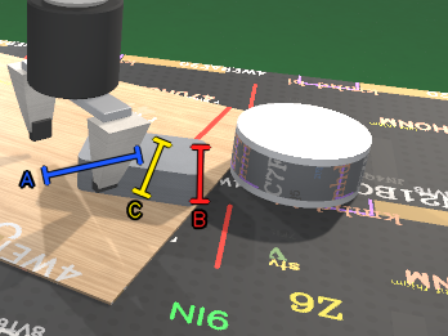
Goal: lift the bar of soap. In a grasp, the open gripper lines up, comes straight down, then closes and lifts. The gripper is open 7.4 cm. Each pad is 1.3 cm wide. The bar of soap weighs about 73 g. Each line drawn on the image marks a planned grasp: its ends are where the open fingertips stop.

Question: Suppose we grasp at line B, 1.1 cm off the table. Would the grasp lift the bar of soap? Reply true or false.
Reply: true
